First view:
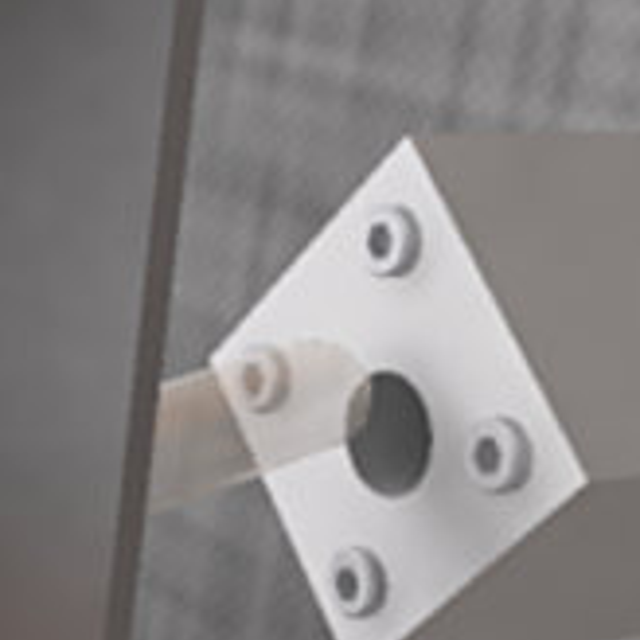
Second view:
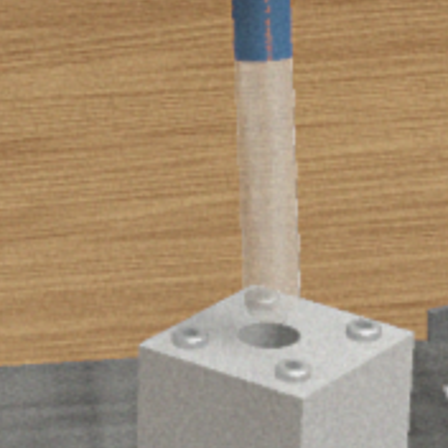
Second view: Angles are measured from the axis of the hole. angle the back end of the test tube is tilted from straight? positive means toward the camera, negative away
-11°

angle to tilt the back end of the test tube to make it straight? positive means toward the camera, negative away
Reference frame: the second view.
+11°

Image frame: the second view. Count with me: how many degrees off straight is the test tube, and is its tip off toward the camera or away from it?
11 degrees, toward the camera.

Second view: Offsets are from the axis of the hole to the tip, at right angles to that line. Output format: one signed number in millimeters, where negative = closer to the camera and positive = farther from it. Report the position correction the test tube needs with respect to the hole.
4

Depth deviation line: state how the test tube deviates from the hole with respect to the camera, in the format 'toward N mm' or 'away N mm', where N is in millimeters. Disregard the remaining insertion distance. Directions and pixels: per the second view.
toward 4 mm

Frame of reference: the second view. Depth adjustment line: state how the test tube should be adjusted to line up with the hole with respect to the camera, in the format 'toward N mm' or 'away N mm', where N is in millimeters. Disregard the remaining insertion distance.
away 4 mm

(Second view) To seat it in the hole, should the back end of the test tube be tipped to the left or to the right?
right

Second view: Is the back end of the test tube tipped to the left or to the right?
left

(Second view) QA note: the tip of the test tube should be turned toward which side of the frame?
Left
